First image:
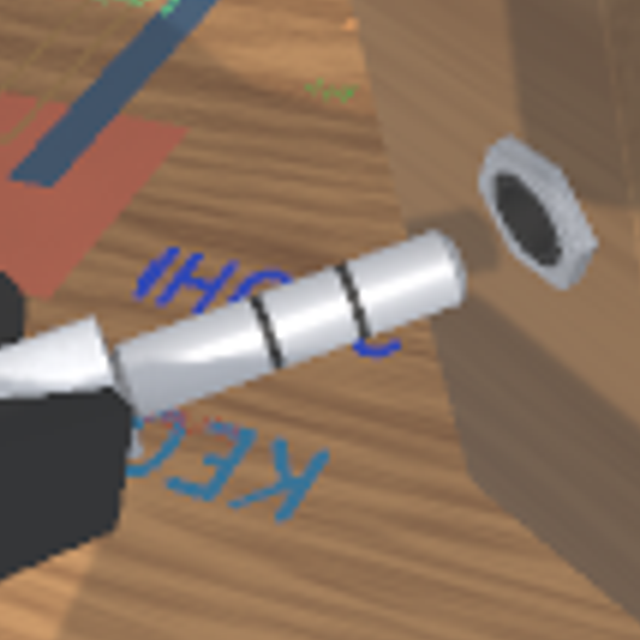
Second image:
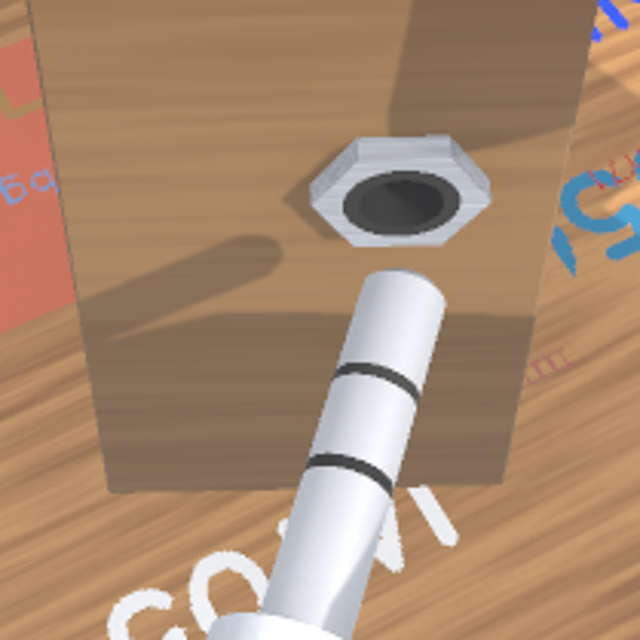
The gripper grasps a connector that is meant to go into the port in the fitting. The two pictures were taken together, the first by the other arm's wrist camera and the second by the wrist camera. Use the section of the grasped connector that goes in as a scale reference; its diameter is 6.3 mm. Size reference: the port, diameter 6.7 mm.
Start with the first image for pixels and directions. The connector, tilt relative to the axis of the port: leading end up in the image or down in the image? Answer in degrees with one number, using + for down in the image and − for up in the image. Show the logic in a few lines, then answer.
Leading end at (458, 263)
20 mm back along its center line: (232, 344)
If it were straight, that would be at (263, 389)
The difference has a component of 55.1 px up in the image
At about 12.49 px/mm, that's 55.1 / 12.49 = 4.4 mm
Its tail end leans asin(4.4 / 20) = 13° that way, so its leading end points down in the image
Final answer: +13
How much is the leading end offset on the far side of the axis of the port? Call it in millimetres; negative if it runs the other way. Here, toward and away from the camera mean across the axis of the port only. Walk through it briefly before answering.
The first image: leading end at (458, 263), port at (526, 219)
The second image: leading end at (407, 284), port at (401, 204)
Let g be the gap along the axis, d the offset away from the first image's camera, and s the offset downward in the first image
s ≈ -0.1 mm
In the first image it looks 6.7 mm out along the axis: 0.92 g + 0.4 d = 6.7
In the second image it looks -0.1 mm across the axis (right is positive): -0.78 d + 0.63 s = -0.1
Solving: g = 7.3 mm, d = 0.0 mm
Final answer: 0.0
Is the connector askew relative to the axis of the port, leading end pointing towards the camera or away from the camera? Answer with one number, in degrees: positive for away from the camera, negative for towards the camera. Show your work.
If it were straight, the connector would be seen about 69° from end-on
It's seen about 82° from end-on
Its tail end leans 82 - 69 = 13° away from the camera, so its leading end points towards the camera
Final answer: -13
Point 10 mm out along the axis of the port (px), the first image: (433, 279)
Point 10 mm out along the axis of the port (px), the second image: (410, 315)
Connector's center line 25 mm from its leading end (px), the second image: (316, 587)
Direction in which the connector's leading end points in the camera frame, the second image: [0.30, -0.75, 0.59]
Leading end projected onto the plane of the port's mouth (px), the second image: (400, 203)
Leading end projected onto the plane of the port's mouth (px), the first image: (526, 219)
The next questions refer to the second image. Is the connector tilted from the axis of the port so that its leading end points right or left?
Right
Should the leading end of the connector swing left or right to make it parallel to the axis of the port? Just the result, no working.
Left
